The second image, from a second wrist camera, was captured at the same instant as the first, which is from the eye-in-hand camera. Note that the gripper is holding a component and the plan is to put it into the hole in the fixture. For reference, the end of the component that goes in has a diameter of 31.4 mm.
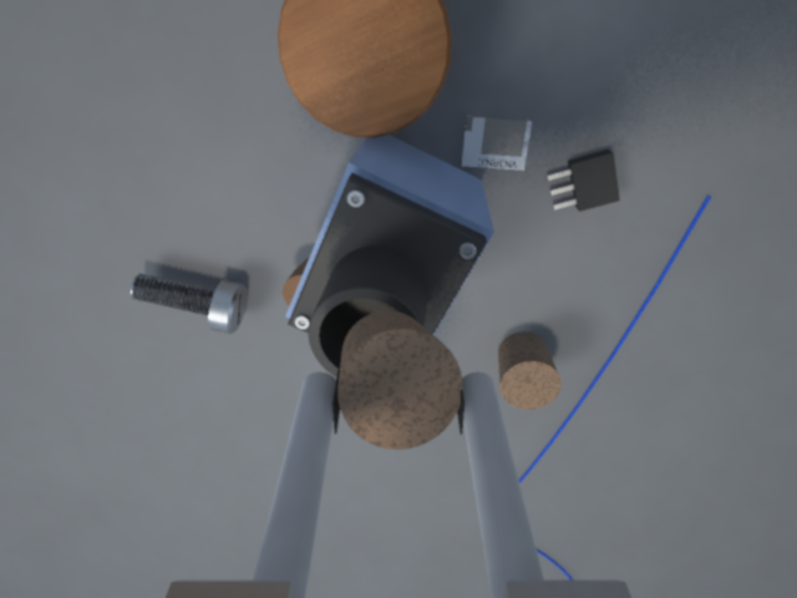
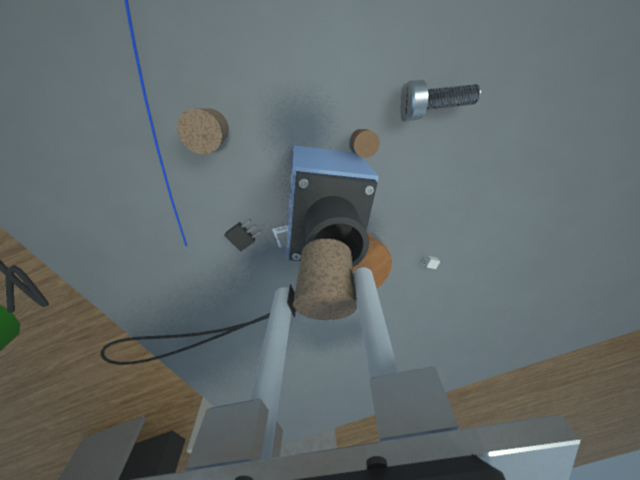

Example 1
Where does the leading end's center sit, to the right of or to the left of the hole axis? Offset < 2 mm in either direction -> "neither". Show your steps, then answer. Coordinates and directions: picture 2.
Leading end at (326, 254), hole at (338, 246)
Gap along the axis ≈ 6.6 mm
Pushed straight in, it lands at (325, 248)
Its miss has a component of 12.9 px left
Scale that way ≈ 1.61 px/mm
Offset = 12.9 / 1.61 = 8.0 mm
Answer: Left
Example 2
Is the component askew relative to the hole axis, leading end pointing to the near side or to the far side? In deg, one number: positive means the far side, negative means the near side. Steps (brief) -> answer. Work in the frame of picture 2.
If it were straight, the component would be seen about 33° from end-on
It's seen about 53° from end-on
Its back end leans 53 - 33 = 20° to the far side, so its leading end points to the near side
Answer: -20
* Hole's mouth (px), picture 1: (365, 340)
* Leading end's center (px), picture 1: (387, 354)
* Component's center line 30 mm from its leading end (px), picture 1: (399, 385)
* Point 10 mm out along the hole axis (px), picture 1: (361, 356)
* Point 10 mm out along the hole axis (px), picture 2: (340, 255)
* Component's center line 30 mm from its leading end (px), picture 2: (325, 299)
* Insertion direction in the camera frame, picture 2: [-0.08, -0.49, 0.87]
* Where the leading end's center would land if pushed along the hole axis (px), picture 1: (389, 343)
